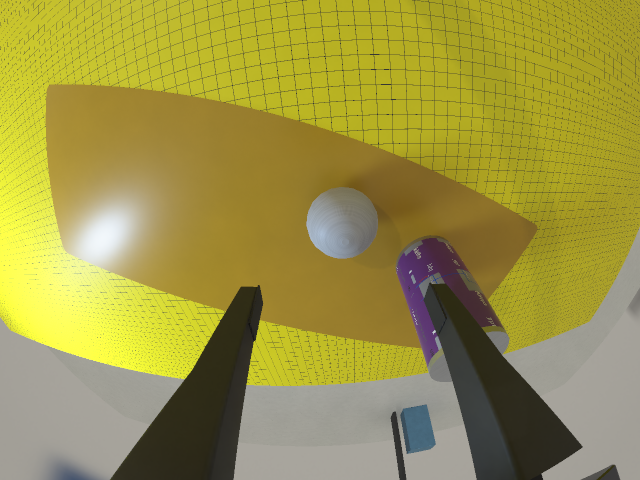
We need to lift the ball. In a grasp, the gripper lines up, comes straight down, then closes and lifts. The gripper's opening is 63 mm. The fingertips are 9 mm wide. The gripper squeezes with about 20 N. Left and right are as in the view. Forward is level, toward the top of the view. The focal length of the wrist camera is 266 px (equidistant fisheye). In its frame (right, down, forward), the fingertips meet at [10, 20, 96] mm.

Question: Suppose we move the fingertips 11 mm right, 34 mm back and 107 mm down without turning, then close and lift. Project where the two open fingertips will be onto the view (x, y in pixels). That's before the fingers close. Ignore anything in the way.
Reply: [304, 229] and [385, 229]

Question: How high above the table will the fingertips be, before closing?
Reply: 32 mm

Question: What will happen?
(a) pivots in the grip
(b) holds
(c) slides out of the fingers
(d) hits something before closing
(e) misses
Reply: b
